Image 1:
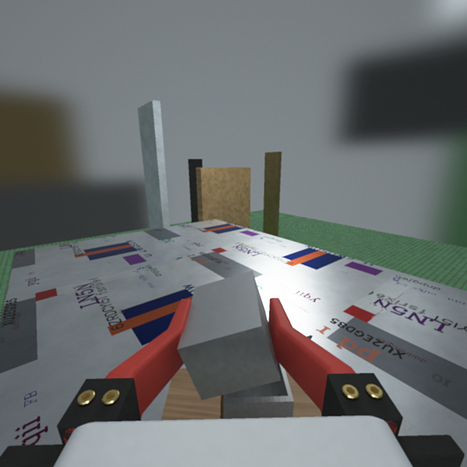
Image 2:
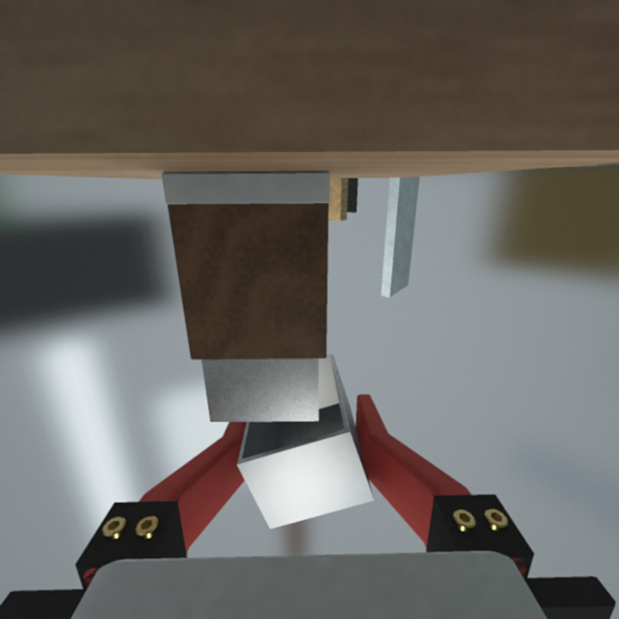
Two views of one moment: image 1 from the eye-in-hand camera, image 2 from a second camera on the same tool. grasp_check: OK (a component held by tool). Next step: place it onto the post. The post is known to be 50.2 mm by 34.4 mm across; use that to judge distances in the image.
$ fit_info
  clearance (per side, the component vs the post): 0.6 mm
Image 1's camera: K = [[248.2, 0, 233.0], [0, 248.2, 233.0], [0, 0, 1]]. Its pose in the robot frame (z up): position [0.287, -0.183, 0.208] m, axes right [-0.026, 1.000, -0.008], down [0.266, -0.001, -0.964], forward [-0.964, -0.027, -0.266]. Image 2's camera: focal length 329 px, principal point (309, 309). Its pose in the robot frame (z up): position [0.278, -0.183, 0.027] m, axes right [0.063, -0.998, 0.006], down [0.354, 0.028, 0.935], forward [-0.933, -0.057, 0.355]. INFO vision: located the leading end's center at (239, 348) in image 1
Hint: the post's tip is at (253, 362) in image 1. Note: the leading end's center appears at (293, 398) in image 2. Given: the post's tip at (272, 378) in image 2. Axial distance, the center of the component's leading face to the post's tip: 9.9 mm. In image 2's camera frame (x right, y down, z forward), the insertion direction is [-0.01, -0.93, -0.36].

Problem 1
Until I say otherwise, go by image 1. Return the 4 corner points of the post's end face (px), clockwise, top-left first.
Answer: (224, 334), (274, 333), (294, 401), (223, 403)
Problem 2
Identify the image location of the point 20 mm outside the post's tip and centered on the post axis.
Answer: (253, 333)
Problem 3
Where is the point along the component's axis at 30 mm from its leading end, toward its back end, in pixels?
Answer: (222, 304)
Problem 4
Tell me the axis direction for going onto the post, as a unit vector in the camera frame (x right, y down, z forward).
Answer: [0.01, 0.96, 0.27]
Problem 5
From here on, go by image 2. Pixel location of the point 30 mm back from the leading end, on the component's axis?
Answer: (316, 454)
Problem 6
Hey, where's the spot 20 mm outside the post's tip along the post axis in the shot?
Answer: (274, 420)
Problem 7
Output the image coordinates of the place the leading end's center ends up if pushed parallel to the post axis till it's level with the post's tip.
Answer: (292, 377)
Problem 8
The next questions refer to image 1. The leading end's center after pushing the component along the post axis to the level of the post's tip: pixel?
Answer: (239, 362)
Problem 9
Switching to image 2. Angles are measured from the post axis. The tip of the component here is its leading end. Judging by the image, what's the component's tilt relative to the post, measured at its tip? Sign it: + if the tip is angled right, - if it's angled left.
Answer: -18°
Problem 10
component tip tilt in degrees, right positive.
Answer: -18
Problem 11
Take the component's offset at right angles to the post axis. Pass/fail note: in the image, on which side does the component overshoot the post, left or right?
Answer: Right
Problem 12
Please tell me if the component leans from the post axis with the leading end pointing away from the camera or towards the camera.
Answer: away
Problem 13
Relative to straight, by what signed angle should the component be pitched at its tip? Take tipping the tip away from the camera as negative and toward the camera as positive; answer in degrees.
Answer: +3°
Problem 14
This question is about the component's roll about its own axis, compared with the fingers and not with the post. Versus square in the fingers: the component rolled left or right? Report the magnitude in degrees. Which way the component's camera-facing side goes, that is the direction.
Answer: right, 1°
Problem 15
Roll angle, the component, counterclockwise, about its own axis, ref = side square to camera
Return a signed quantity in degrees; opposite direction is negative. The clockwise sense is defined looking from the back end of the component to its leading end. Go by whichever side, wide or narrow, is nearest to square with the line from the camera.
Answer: 13
